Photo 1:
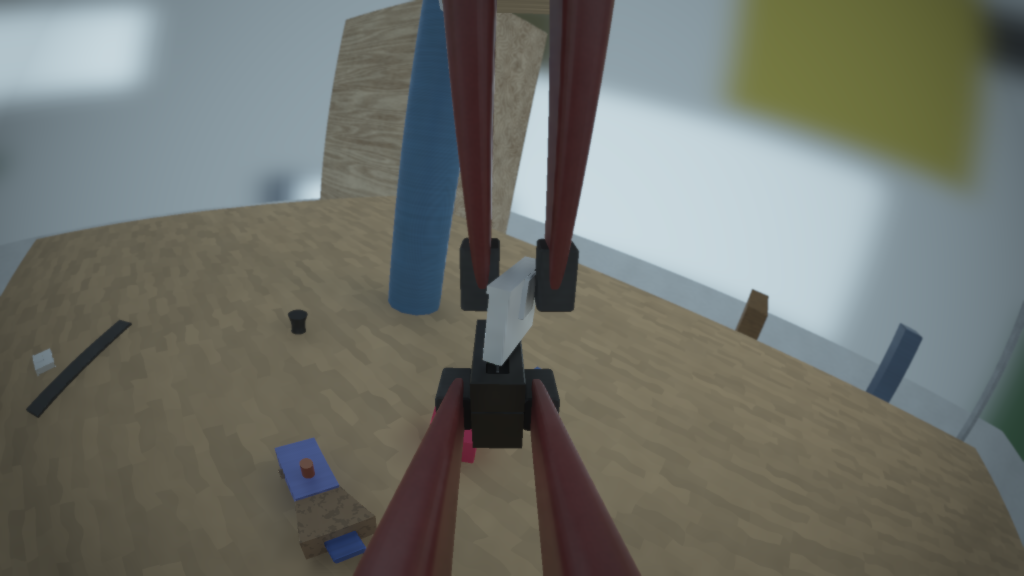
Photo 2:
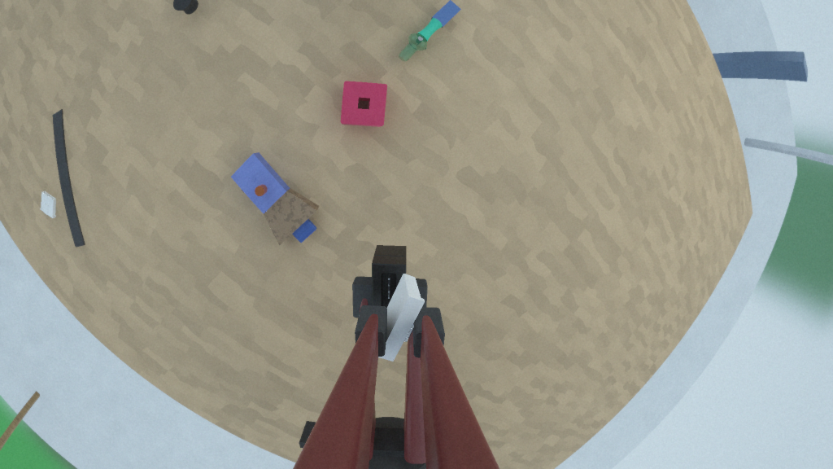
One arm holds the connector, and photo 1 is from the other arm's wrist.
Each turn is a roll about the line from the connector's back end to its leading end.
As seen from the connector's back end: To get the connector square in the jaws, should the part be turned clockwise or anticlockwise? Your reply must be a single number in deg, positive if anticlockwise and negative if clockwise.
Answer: 22
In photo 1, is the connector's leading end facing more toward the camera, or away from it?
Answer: away
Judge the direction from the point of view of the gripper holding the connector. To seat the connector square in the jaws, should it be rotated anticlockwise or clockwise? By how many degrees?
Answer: anticlockwise, 22°
